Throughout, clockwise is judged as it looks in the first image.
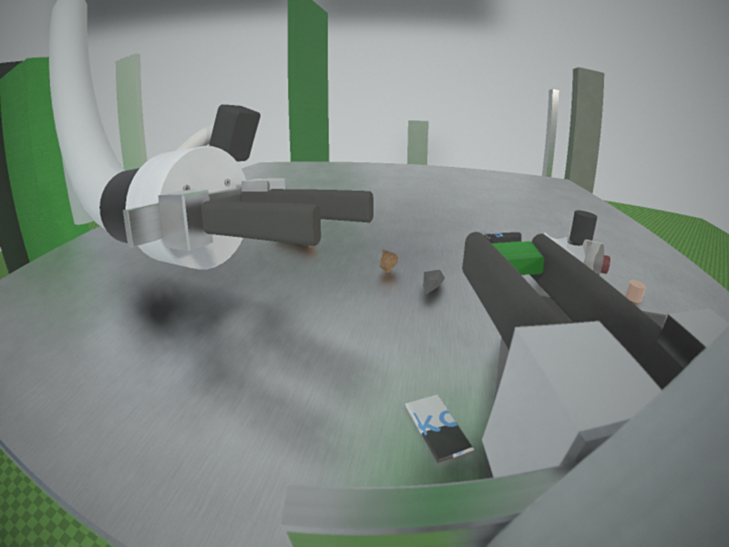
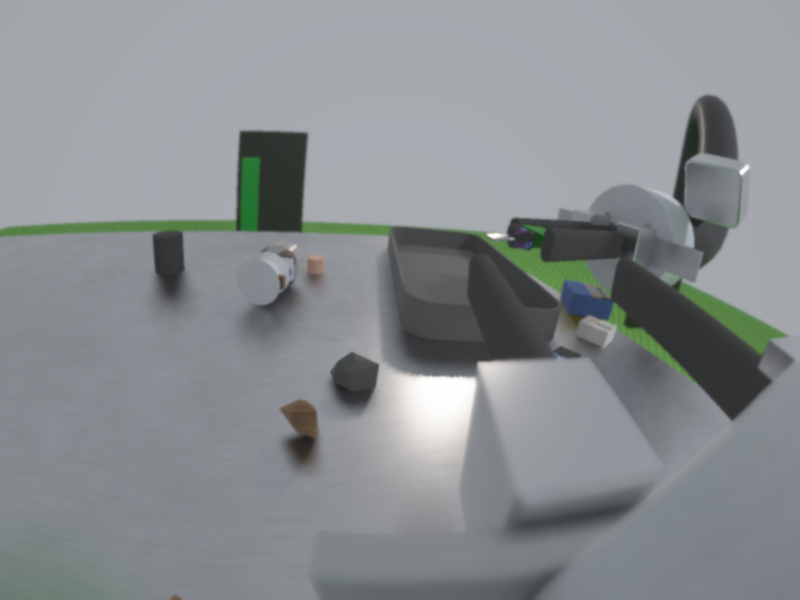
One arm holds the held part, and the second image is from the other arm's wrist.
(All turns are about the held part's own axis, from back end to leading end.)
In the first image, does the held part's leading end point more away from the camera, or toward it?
Away
